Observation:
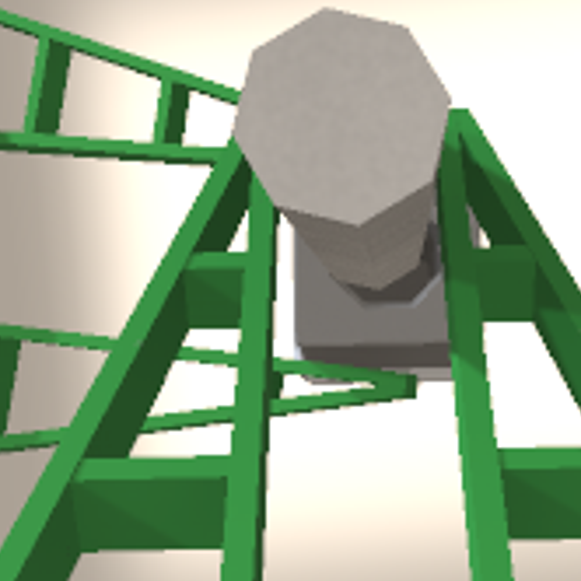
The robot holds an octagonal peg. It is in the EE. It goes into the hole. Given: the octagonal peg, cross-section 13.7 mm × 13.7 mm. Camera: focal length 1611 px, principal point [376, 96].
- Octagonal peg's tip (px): [370, 231]
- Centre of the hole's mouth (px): [387, 249]
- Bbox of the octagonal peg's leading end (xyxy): [314, 175, 426, 288]
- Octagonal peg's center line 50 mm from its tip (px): [360, 190]
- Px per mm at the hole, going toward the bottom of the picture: 7.2
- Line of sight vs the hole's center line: 9°
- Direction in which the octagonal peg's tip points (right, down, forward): [0.02, 0.16, 0.99]
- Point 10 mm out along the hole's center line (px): [388, 237]
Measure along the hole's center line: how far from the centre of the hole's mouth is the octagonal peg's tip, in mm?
Unclear from nearly end-on: probably 4 to 27 mm. A look from the side would help.
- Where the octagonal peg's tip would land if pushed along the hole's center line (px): [369, 256]
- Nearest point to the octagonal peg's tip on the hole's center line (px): [389, 224]
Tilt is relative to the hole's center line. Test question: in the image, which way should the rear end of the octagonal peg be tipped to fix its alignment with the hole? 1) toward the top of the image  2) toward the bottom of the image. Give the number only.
1
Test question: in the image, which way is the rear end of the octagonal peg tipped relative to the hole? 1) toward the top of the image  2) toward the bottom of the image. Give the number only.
2
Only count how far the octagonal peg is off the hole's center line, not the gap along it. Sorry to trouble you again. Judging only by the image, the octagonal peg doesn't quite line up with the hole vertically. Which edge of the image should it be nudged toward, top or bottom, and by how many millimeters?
Top, 1.0 mm
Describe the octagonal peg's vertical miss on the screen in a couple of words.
Too far down
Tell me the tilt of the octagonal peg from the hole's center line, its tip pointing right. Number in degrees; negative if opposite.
+1
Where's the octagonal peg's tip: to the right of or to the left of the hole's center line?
Left
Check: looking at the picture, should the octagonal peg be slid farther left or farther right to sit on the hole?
Farther right
